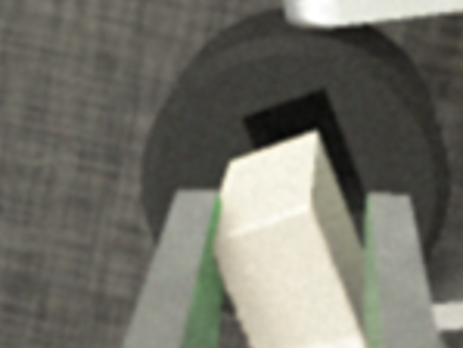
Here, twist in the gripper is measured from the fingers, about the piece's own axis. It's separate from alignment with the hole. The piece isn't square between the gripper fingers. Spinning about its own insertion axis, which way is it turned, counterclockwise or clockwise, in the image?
counterclockwise

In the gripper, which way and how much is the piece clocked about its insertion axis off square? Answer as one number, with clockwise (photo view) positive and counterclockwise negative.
-22°
